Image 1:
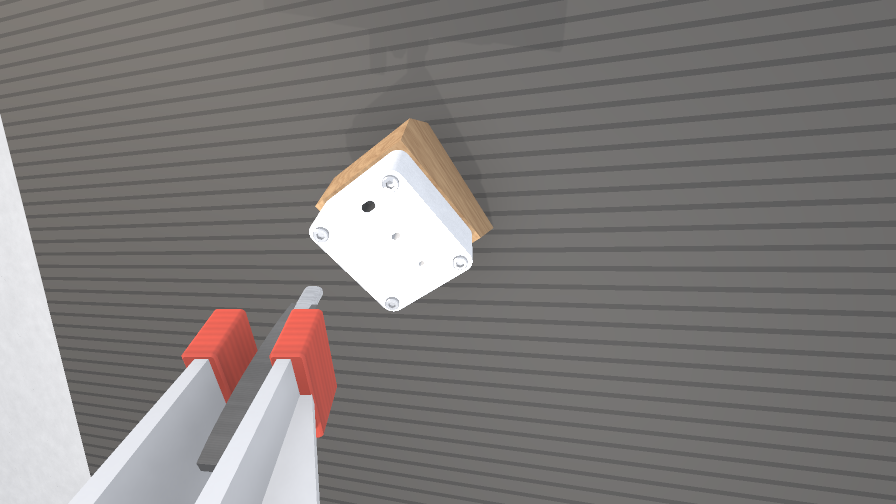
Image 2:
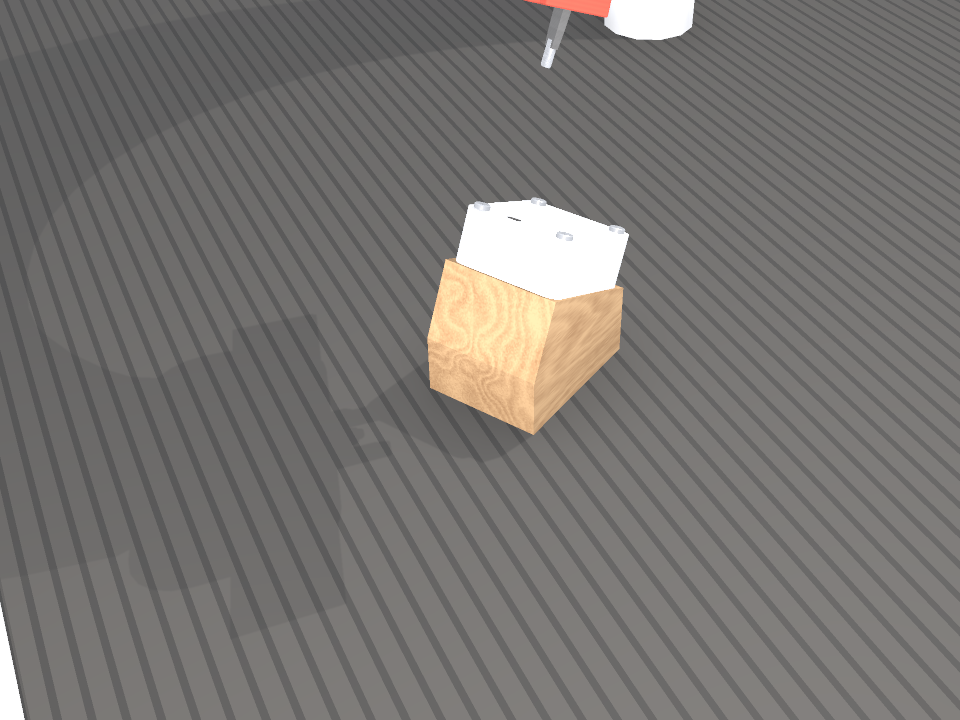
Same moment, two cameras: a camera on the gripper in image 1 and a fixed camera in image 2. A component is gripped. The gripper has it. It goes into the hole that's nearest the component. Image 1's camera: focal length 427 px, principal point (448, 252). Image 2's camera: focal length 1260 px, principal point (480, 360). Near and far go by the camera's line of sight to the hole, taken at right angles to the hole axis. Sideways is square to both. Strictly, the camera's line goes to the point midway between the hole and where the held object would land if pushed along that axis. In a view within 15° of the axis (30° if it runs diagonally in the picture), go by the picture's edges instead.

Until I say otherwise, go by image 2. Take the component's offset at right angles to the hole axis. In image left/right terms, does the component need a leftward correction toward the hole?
No

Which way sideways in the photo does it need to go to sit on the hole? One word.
right

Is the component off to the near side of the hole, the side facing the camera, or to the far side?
near

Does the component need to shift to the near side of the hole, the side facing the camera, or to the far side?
far

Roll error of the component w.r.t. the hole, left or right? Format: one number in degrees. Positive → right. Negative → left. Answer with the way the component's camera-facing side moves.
-37

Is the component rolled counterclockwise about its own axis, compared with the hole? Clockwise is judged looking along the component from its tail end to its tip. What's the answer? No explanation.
No

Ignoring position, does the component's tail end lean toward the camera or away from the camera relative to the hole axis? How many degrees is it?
2 degrees toward

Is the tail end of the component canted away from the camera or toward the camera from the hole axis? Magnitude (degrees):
2 degrees toward

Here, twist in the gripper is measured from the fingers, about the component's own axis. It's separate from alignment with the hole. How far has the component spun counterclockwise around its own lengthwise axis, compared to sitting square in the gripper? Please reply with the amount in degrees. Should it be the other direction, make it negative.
0
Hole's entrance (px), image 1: (368, 206)
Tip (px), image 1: (314, 289)
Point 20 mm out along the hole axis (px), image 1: (357, 230)
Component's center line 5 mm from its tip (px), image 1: (308, 301)
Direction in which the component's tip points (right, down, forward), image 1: [0.09, -0.56, 0.82]
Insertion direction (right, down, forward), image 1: [0.04, -0.54, 0.84]
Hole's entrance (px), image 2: (514, 218)
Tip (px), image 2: (545, 66)
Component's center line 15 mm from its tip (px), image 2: (556, 28)
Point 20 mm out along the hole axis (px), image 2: (526, 170)
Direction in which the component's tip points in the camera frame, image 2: [-0.27, 0.90, 0.34]
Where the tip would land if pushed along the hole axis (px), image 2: (507, 219)
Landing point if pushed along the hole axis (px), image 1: (360, 197)

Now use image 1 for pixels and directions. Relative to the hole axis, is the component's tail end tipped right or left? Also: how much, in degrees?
2 degrees left
